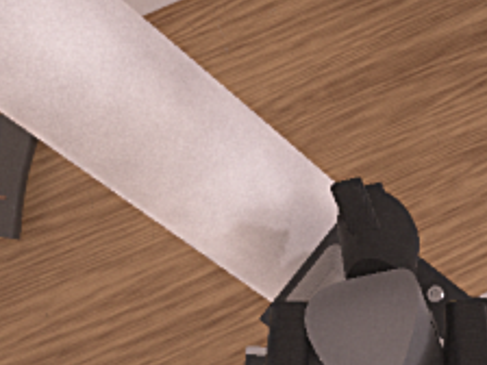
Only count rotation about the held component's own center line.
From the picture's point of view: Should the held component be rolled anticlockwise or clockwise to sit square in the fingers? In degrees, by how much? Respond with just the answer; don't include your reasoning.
16° clockwise
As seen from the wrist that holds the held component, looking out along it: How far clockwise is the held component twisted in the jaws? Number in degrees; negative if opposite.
-16
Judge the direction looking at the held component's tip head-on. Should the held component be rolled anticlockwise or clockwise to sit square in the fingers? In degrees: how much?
16° anticlockwise
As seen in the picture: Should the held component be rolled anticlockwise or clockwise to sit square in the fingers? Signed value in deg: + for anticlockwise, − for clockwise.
-16
